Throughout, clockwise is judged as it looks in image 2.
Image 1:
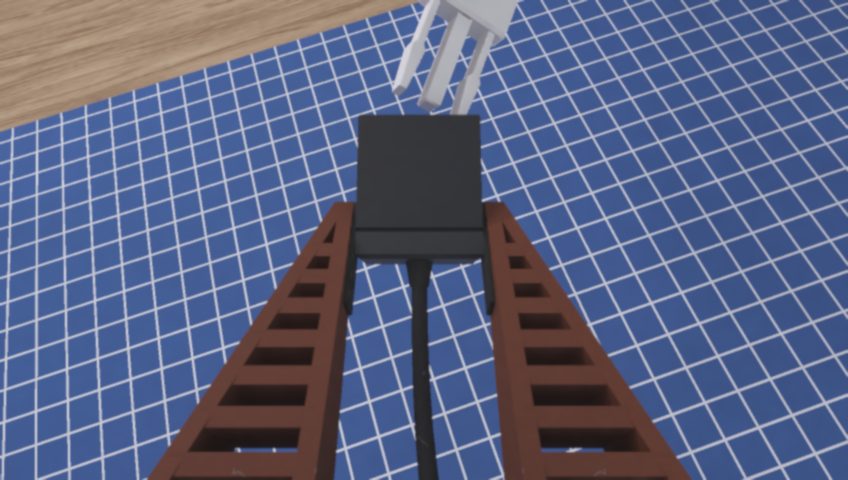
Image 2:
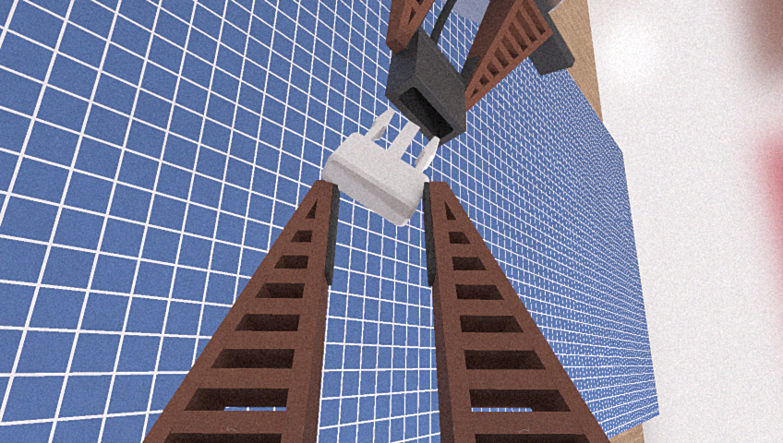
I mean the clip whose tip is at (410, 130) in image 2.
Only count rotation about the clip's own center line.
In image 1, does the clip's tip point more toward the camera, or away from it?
toward
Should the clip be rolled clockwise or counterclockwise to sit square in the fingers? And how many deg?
counterclockwise, 26°
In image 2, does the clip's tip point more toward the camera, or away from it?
away
